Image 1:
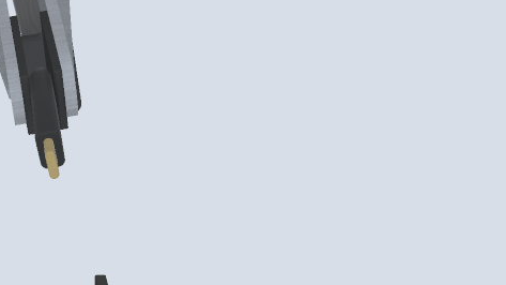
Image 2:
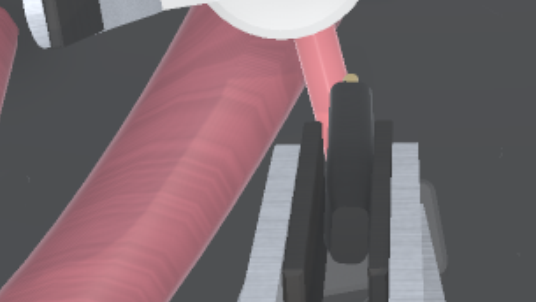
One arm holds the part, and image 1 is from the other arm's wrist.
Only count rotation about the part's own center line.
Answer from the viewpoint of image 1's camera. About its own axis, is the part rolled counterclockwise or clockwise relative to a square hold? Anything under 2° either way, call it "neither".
counterclockwise
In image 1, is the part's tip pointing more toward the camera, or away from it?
toward
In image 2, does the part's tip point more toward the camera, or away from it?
away
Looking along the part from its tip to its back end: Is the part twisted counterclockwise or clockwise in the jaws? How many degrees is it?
counterclockwise, 4.4°
